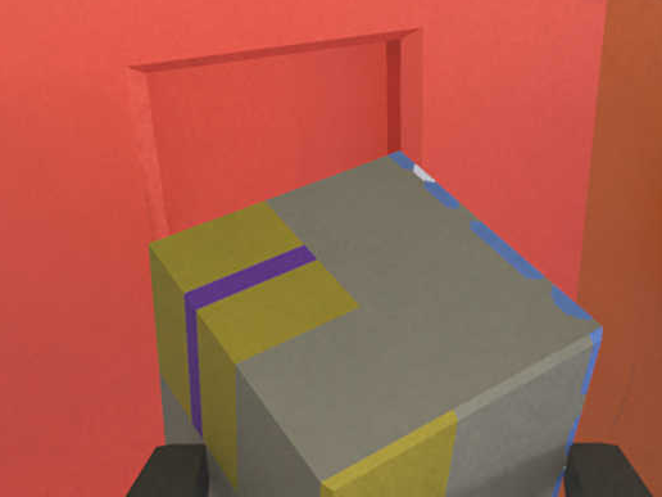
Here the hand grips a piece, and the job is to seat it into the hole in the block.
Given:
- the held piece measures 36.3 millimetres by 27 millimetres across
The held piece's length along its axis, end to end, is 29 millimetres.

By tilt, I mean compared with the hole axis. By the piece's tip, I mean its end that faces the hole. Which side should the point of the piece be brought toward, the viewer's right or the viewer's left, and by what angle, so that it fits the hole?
The viewer's right, 17.2°

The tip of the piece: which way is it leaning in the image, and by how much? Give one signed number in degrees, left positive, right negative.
17.2°

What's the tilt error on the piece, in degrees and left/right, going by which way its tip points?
17.2° left

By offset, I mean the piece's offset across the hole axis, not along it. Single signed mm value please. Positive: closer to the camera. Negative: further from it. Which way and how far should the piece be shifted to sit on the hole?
2.2

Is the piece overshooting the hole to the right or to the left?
left

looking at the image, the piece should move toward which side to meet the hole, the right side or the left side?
the right side

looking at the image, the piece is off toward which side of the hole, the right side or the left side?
the left side

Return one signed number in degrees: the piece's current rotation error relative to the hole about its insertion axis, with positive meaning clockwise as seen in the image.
1.8

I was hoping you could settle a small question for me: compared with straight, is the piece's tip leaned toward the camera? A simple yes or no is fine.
Yes

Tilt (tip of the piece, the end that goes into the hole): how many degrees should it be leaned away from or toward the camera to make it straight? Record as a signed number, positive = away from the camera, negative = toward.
11.5°
